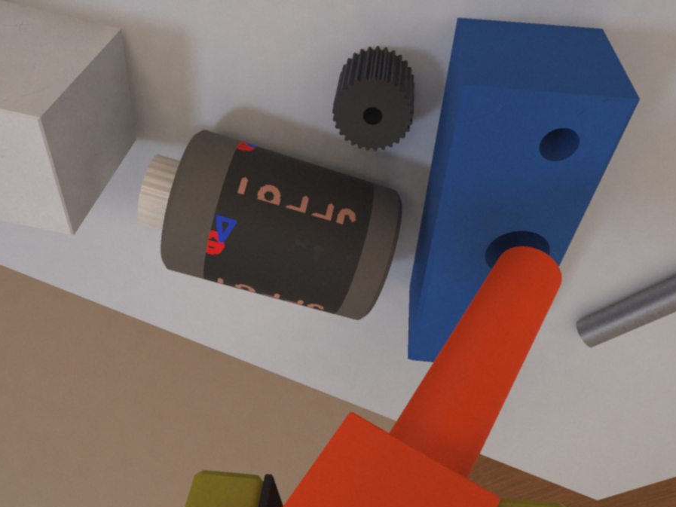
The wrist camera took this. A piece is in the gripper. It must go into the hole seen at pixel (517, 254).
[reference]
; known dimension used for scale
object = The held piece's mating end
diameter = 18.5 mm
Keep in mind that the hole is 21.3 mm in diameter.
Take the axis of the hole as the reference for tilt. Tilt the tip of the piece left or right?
Left
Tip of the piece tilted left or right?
Right
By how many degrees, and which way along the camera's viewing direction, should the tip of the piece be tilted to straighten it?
12.0° toward the camera
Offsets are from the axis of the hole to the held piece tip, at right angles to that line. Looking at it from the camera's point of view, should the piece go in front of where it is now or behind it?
behind
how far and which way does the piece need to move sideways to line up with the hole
2 mm left
